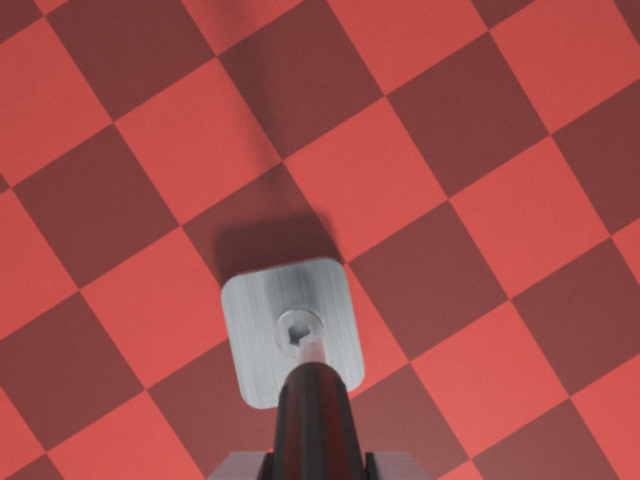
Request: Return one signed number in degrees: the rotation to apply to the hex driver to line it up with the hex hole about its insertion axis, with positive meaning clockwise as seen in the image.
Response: -11
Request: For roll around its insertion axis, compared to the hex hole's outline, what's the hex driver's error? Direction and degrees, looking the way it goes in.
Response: Clockwise 11°
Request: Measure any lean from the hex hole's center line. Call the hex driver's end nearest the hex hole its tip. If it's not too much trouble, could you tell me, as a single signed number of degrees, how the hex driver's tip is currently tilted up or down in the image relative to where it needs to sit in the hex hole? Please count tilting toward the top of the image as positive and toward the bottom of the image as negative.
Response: +3°
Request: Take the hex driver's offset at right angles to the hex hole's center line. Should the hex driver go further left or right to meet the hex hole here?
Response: left
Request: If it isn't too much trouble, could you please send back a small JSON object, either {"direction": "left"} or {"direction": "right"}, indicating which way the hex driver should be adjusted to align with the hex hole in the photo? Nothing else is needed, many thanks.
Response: {"direction": "left"}
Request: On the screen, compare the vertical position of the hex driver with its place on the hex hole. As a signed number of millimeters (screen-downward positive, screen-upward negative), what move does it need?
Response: -1 mm
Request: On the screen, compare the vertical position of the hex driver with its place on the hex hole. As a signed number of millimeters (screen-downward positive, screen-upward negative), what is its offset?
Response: +1 mm
